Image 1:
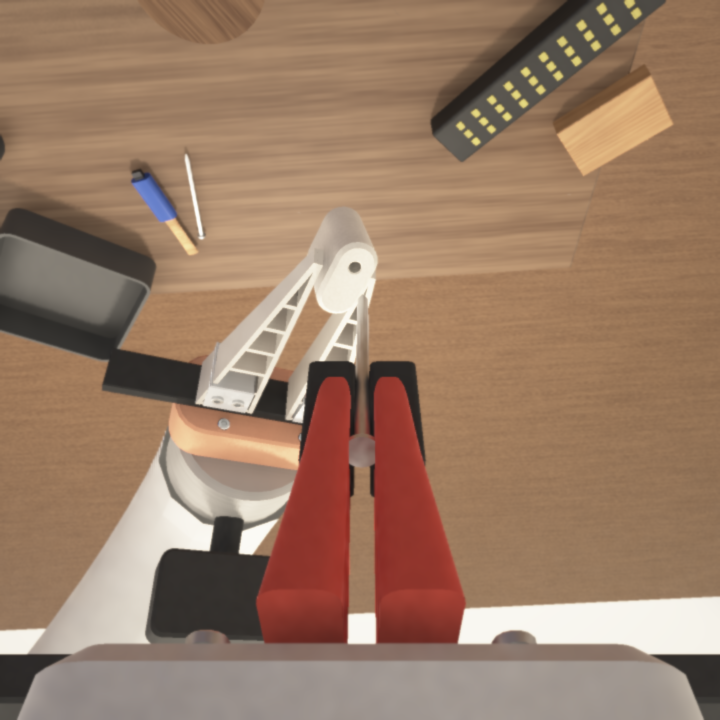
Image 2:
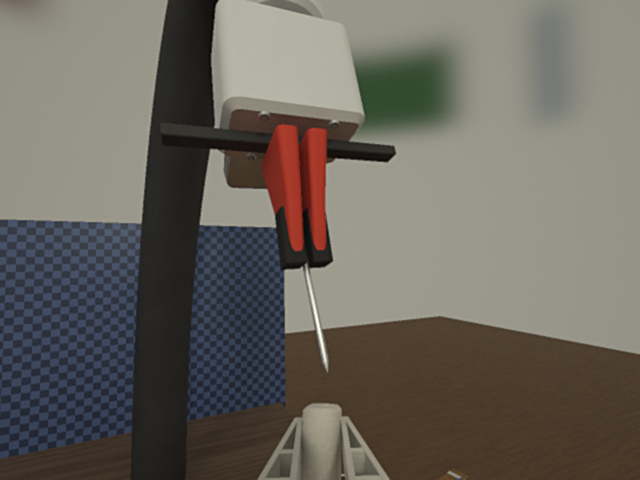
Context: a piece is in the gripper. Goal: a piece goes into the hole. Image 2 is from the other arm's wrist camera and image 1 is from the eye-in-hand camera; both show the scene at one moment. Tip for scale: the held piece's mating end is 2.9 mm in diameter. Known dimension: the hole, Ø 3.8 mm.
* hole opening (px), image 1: (355, 267)
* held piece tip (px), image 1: (362, 294)
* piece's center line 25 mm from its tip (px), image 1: (362, 332)
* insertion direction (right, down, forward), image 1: [-0.19, -0.59, 0.78]
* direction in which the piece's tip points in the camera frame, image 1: [0.00, -0.46, 0.89]
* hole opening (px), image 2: (324, 404)
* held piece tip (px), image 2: (327, 372)
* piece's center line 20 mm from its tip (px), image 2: (317, 323)
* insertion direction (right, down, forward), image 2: [-0.03, 0.93, -0.37]
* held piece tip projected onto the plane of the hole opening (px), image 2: (326, 405)
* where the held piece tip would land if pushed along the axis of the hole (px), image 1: (355, 274)

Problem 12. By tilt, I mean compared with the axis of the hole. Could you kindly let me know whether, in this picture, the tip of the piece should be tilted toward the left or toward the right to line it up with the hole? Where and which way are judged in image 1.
The tip should be tilted toward the left.

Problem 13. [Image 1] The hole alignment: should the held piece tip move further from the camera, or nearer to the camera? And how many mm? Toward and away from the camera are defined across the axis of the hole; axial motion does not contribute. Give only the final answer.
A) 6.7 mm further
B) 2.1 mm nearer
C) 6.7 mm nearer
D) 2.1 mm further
B

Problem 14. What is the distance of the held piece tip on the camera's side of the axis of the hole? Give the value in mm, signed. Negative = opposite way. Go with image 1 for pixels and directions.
-2.1

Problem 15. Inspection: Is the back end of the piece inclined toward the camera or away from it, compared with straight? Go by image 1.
The back end is inclined 13° toward the camera.

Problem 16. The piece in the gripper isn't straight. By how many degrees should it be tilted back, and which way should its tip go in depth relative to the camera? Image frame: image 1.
13°, tip toward the camera

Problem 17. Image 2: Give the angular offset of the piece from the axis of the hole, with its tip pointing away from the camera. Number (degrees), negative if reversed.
-5

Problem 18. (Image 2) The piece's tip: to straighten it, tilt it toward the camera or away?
Away, by 5°.

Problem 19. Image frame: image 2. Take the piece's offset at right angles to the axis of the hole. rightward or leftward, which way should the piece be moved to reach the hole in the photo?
leftward

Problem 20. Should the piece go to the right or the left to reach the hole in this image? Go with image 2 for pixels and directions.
The left
